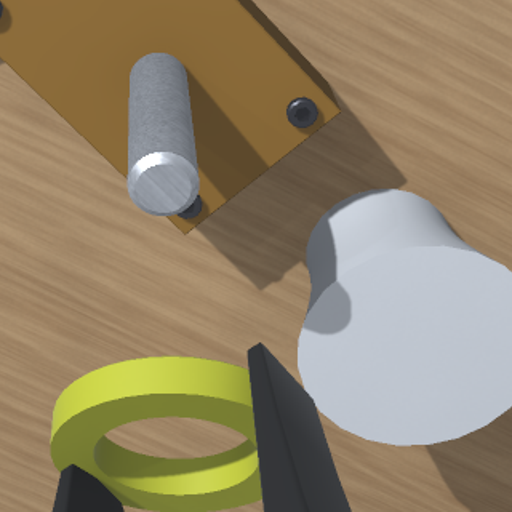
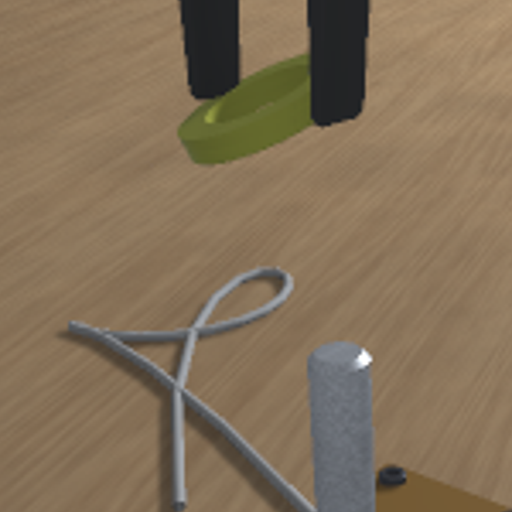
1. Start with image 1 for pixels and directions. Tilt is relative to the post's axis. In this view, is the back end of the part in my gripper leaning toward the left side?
Yes
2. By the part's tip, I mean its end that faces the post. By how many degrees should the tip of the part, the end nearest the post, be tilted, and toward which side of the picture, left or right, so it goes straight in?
2° to the left
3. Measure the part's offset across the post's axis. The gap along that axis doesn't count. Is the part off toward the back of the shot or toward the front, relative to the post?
Toward the back
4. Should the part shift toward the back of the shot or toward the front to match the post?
Toward the front
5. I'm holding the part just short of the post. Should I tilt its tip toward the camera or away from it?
Away from the camera.
